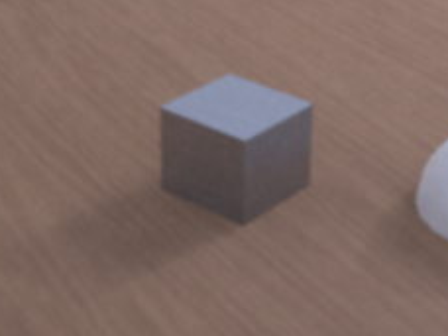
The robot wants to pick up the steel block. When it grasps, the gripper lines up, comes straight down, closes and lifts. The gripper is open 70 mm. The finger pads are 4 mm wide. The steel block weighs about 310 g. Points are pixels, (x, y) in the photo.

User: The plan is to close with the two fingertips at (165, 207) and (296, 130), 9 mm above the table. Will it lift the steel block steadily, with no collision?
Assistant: Yes.
